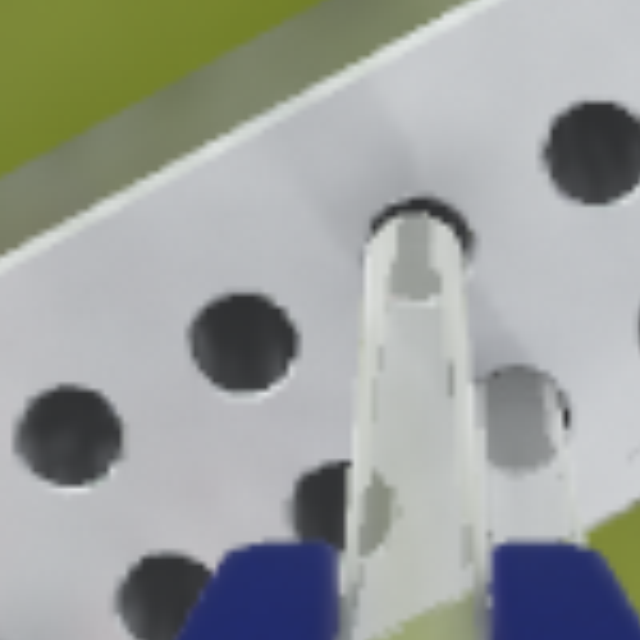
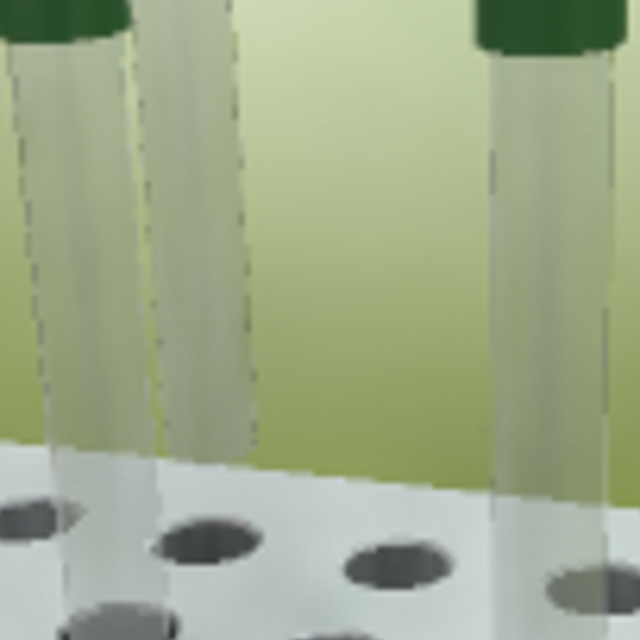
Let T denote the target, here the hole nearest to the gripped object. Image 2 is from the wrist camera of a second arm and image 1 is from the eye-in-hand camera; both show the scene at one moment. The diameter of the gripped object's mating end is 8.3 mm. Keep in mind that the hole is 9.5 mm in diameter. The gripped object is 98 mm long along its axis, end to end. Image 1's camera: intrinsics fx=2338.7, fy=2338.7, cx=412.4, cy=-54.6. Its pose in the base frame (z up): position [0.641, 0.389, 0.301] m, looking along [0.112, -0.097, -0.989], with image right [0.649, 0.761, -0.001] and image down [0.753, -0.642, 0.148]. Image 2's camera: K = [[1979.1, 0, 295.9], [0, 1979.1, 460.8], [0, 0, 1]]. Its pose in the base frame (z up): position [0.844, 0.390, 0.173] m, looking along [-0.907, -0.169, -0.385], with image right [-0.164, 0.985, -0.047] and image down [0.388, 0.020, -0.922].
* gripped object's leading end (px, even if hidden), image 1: (414, 257)
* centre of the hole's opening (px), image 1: (419, 250)
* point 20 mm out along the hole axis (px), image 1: (419, 319)
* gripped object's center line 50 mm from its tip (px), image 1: (414, 473)
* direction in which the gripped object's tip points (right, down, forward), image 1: [0.00, -0.15, 0.99]
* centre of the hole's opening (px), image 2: (205, 540)
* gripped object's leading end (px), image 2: (211, 450)
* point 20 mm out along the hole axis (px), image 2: (190, 330)
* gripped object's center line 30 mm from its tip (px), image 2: (189, 119)
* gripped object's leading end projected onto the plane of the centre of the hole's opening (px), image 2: (217, 532)
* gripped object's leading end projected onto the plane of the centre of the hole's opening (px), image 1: (414, 232)

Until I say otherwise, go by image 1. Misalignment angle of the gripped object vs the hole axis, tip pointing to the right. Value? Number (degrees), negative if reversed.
0

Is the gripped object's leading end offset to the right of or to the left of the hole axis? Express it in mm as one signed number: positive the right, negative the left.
0

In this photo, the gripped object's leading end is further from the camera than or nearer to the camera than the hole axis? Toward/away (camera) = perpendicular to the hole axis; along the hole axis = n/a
nearer
